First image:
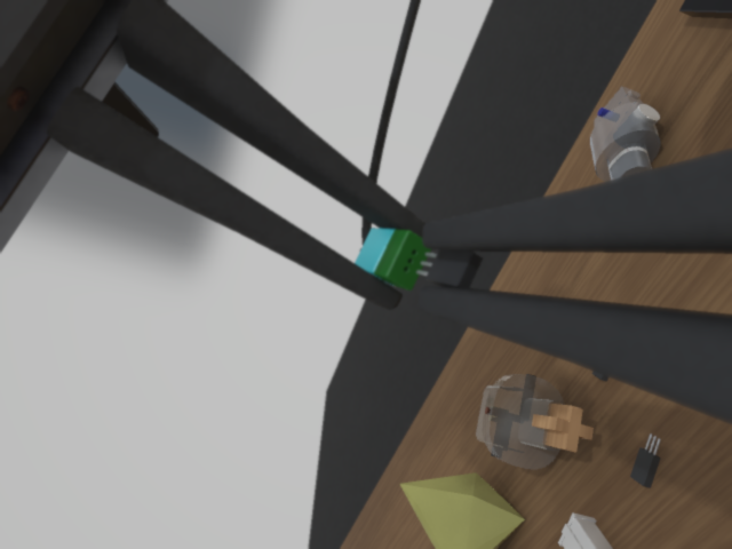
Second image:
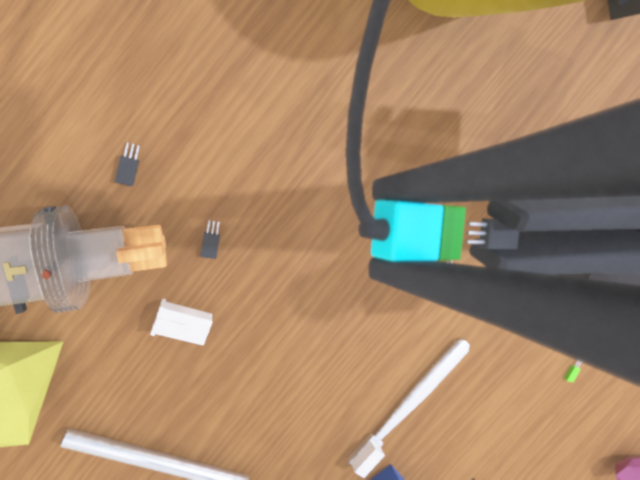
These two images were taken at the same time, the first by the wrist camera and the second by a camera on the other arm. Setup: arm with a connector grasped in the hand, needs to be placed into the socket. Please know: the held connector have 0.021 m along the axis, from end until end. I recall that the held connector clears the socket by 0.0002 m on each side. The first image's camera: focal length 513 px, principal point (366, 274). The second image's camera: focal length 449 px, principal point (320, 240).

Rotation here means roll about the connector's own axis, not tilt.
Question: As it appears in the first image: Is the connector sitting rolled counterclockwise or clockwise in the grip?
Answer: Clockwise

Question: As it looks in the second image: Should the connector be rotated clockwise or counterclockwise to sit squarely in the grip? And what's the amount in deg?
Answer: Clockwise, 23°

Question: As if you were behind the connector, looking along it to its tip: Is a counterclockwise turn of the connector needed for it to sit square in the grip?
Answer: Yes
